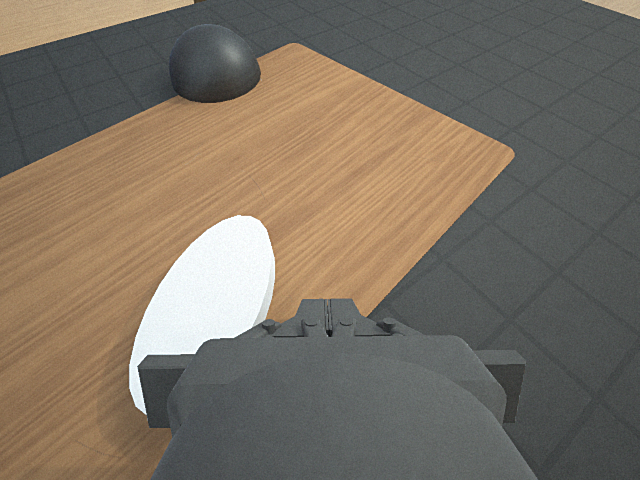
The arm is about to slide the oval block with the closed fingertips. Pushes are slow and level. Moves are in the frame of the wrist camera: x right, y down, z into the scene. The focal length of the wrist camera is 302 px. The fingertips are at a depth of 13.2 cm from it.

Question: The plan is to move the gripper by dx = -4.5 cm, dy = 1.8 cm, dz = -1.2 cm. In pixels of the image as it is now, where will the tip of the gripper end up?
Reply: [215, 361]

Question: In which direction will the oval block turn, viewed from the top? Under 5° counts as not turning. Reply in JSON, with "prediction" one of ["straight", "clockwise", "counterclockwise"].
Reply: {"prediction": "clockwise"}

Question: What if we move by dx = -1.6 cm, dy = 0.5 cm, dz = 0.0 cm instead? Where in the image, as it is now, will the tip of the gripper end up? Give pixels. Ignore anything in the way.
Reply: [290, 320]
